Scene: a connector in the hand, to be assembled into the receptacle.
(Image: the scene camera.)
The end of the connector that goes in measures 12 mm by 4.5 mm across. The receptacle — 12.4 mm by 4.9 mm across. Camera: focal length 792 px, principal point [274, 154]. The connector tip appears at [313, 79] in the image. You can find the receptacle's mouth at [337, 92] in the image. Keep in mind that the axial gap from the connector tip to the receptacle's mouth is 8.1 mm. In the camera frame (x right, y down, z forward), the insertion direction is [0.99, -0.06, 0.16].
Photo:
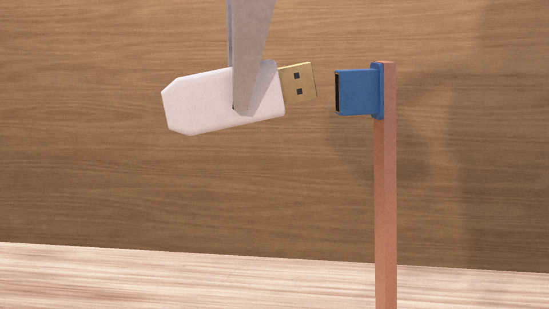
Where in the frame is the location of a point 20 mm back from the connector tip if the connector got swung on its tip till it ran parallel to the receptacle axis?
[253, 82]
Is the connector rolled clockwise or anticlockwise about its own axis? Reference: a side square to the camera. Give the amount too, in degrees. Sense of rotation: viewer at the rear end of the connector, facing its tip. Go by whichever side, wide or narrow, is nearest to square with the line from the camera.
7 degrees clockwise
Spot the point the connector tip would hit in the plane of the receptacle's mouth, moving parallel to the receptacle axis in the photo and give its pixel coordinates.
[336, 78]
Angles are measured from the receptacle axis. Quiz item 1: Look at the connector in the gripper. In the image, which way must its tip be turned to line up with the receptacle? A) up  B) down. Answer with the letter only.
B
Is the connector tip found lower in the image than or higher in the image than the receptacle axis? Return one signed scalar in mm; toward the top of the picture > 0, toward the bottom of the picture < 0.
4.8
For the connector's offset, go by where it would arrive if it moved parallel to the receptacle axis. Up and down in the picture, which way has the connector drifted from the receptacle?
Up
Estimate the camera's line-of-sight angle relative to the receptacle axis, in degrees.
76
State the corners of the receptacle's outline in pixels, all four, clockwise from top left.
[335, 73], [338, 74], [339, 112], [335, 110]
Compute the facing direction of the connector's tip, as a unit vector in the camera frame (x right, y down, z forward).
[0.96, -0.22, 0.16]
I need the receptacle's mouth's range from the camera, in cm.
26.6 cm
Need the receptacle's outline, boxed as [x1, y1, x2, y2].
[335, 73, 339, 112]
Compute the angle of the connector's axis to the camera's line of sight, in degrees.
77
